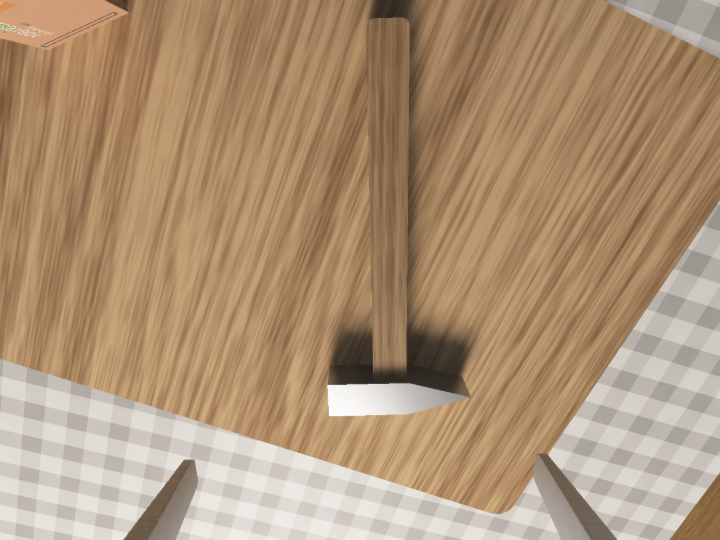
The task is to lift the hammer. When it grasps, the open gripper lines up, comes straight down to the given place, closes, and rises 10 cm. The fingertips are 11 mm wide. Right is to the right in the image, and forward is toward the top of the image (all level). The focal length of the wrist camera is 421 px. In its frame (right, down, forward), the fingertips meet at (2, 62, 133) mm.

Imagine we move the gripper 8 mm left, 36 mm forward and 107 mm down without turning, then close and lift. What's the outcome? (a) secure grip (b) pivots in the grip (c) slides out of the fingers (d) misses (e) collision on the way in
b

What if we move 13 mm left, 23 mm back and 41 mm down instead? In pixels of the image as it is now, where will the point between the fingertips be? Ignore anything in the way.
(332, 437)

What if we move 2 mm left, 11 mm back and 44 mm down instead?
(358, 408)

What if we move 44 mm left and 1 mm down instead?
(226, 466)

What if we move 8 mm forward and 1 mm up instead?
(365, 450)

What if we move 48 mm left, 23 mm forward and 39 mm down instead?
(241, 342)

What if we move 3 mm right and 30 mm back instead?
(372, 536)

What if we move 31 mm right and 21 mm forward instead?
(467, 412)
